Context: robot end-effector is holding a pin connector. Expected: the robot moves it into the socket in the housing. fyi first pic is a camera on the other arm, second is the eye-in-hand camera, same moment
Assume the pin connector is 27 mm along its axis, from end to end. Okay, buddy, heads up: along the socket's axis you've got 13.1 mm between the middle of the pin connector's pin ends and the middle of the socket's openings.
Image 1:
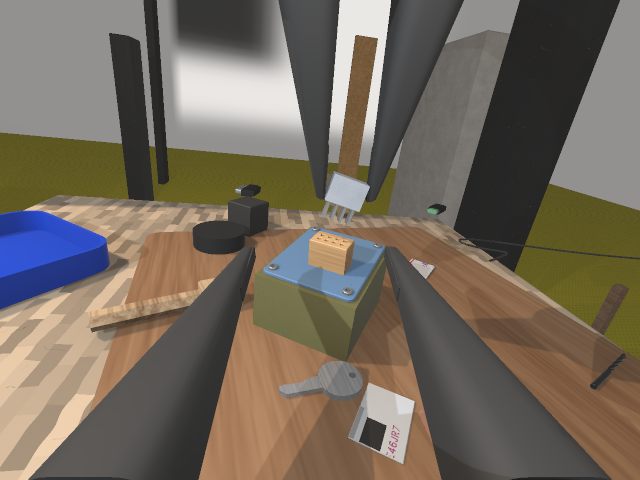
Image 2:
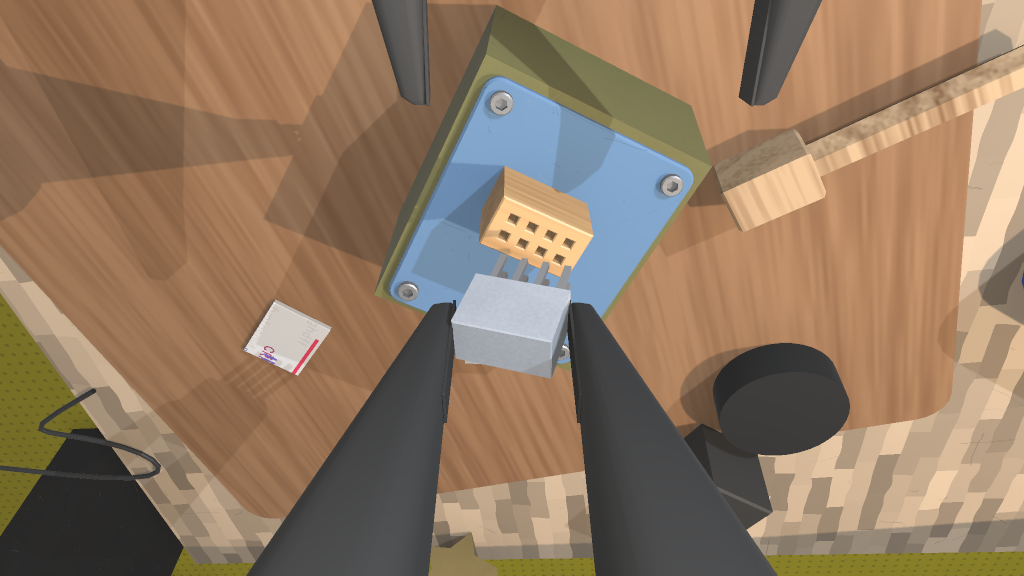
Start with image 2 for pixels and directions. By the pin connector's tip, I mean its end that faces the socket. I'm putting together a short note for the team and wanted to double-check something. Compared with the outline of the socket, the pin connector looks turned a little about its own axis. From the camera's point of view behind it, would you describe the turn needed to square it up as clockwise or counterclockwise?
Clockwise

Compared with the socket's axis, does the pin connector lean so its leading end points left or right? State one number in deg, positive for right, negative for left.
17

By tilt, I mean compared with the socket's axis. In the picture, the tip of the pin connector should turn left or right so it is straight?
left

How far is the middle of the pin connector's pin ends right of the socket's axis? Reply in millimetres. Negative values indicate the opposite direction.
-0.5

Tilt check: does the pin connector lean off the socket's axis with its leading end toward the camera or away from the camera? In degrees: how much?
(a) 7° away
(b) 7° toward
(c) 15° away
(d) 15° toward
b

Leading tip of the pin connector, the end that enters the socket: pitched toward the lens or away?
Toward the lens

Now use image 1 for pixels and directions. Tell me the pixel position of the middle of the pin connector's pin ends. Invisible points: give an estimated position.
(334, 220)

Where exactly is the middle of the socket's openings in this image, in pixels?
(332, 239)

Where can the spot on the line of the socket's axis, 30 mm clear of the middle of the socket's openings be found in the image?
(336, 193)

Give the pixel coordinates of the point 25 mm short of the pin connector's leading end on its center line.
(350, 180)

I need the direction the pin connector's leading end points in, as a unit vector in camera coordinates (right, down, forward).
[-0.35, 0.88, 0.31]

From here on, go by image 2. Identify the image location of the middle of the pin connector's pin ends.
(535, 271)

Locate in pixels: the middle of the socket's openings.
(536, 240)

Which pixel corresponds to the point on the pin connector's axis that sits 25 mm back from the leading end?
(503, 345)

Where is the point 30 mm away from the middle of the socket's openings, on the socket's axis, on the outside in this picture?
(540, 309)

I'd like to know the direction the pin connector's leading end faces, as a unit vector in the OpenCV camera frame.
[0.29, -0.63, 0.72]

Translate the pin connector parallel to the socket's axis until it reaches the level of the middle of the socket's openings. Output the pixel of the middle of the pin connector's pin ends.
(534, 243)

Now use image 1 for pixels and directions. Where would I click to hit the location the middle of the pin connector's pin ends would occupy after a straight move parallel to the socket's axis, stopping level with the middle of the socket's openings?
(332, 239)
